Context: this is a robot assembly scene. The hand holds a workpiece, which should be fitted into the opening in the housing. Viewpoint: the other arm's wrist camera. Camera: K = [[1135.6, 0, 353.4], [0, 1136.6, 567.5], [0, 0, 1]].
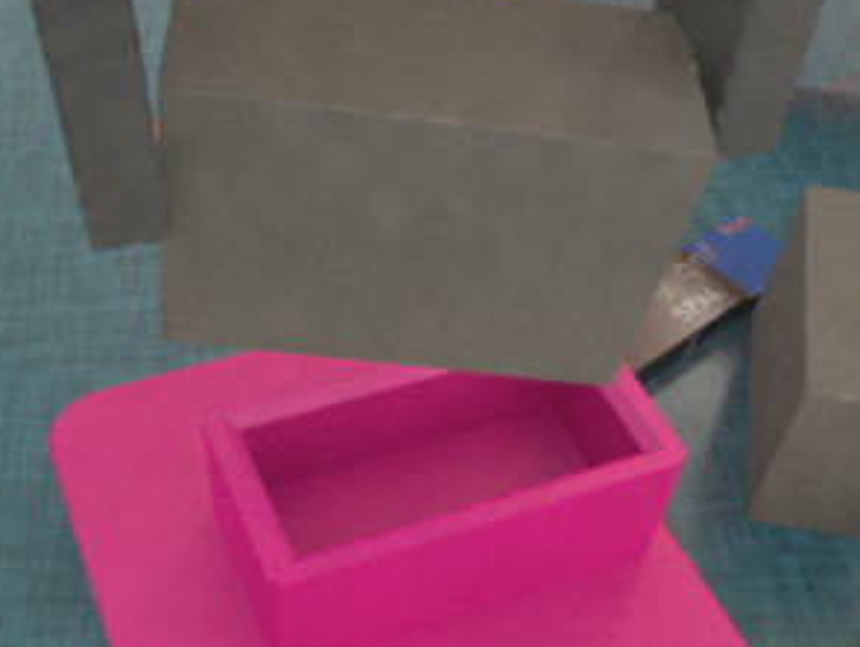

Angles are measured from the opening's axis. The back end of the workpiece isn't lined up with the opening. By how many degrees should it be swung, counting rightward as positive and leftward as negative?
-7°
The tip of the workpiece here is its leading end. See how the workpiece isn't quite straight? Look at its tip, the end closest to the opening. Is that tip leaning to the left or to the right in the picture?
Left
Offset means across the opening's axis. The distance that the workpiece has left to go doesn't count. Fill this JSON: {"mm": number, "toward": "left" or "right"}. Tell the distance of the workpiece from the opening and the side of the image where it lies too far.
{"mm": 9.1, "toward": "left"}
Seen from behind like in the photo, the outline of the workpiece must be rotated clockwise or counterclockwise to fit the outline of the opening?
counterclockwise
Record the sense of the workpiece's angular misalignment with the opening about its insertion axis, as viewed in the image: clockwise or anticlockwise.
clockwise
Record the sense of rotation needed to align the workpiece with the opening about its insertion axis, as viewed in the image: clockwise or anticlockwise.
anticlockwise
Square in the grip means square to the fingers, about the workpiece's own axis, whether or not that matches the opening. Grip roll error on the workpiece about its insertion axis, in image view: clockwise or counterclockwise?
clockwise
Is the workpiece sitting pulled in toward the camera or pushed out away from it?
Pulled in toward the camera, 4.5 mm.
